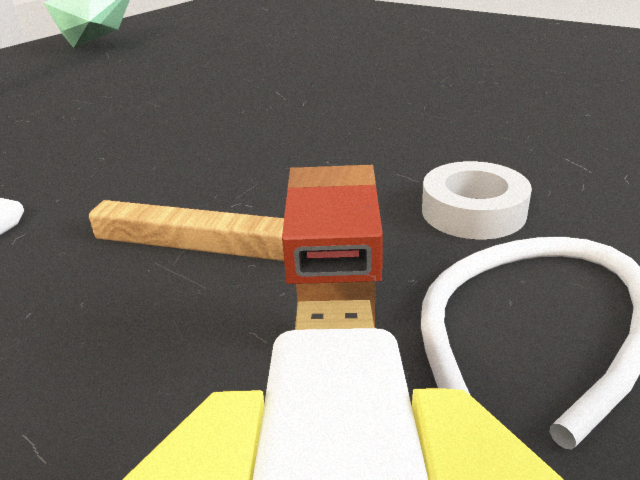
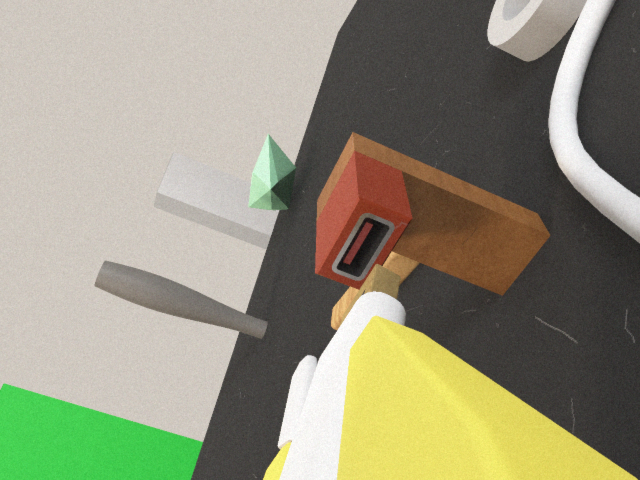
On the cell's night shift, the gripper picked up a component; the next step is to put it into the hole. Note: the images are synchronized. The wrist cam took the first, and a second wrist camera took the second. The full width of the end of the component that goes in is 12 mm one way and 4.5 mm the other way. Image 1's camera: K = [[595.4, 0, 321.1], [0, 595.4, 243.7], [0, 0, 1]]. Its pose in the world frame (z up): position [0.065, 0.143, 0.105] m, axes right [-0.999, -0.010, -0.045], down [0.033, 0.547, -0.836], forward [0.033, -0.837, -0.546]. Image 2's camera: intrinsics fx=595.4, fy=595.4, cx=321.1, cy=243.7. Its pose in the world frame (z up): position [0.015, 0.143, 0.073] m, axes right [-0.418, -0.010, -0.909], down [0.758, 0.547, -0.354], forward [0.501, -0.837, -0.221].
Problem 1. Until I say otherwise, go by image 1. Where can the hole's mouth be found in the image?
(333, 260)

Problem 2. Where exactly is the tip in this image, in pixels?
(333, 312)

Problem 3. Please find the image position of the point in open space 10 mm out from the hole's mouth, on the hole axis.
(333, 294)

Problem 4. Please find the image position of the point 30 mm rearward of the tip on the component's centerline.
(337, 427)

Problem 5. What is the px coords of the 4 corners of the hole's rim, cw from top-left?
(298, 250), (366, 248), (367, 270), (300, 272)

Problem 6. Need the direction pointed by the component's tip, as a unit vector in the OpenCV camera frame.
[0.00, -0.35, 0.94]

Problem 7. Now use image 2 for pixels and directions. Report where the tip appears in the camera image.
(371, 296)

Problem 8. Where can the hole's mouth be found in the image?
(362, 247)

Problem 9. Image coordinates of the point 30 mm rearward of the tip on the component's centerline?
(339, 427)

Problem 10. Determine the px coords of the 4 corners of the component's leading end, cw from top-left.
(376, 262), (401, 275), (365, 328), (342, 315)

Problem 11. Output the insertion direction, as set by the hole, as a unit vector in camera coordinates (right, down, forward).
[0.01, -0.55, 0.84]

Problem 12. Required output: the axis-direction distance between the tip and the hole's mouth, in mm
13.7 mm

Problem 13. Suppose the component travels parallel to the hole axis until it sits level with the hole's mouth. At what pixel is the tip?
(366, 249)

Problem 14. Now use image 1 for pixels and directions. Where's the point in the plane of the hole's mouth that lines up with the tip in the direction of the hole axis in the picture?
(333, 264)

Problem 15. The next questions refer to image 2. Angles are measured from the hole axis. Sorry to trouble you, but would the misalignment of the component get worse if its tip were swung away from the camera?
Yes

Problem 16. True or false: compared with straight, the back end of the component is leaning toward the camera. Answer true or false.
true

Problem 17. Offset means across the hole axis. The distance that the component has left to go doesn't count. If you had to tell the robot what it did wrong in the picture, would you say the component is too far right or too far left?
I'd say it's too far right.

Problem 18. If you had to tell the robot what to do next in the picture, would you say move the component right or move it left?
I'd say move it left.

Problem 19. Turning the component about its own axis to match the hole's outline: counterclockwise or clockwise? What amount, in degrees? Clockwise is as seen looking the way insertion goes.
counterclockwise, 1.1°

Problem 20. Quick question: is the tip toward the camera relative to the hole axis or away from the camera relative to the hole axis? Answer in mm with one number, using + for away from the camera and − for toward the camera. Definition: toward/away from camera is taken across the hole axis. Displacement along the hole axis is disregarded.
0.4

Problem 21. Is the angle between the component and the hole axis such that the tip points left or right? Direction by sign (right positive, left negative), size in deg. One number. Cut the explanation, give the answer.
10.2

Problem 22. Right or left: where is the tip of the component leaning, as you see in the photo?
right
